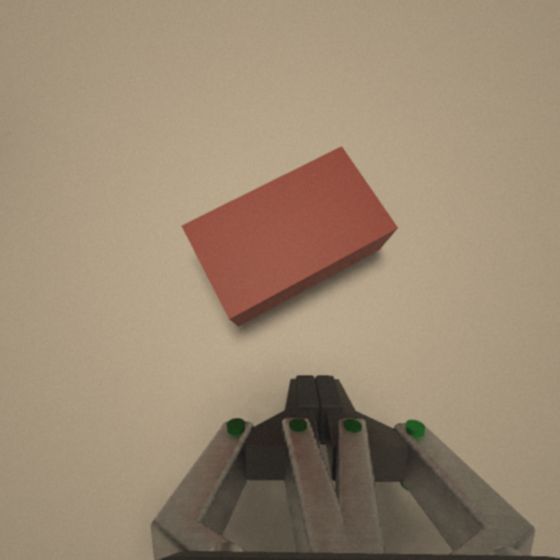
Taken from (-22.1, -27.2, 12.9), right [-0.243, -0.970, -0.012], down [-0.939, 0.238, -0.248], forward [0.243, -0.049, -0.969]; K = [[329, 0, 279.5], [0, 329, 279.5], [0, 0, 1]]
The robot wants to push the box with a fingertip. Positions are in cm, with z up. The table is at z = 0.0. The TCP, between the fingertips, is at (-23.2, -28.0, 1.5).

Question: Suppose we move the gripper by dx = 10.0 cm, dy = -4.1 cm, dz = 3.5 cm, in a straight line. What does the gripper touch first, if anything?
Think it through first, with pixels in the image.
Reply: Path of the gripper's tip: (314, 392) to (366, 30)
Height above the table: 1.5 cm to 5.1 cm
Nothing is in the way.
Answer: Nothing
